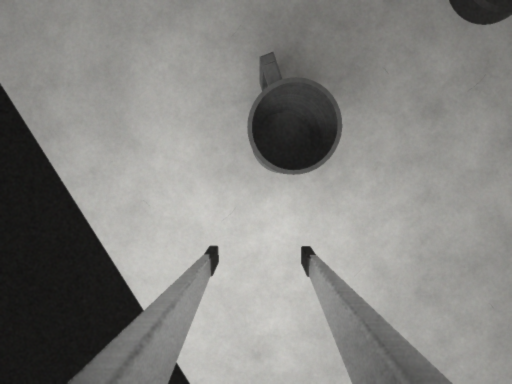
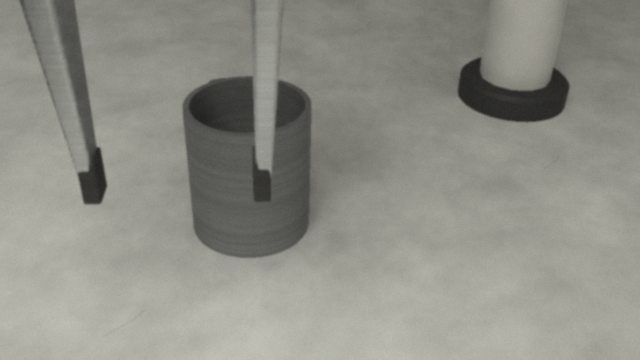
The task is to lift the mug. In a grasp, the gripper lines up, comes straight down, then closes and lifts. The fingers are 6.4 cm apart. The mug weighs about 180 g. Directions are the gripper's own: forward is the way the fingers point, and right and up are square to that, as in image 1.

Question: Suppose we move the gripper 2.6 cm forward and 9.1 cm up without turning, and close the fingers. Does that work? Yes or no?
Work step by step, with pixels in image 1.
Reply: Open fingertips: (222, 140) and (296, 139)
Their height above the table: 6.3 cm
Way in: clear.
The fingers overlap it by 1.9 cm from their tips.
Width at the pads: 0.6 cm
Once gripped, the pads press on it about 5° from head-on.
Weight: about 180 g
Center of mass: (284, 131), 3.4 cm horizontally from the middle of where it's gripped
The pads can hold that.
Answer: Yes

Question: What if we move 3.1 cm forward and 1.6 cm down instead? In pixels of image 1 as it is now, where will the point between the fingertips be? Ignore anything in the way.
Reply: (259, 256)

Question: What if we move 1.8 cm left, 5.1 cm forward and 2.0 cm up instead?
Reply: (242, 215)

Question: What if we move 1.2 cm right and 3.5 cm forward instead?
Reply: (272, 239)
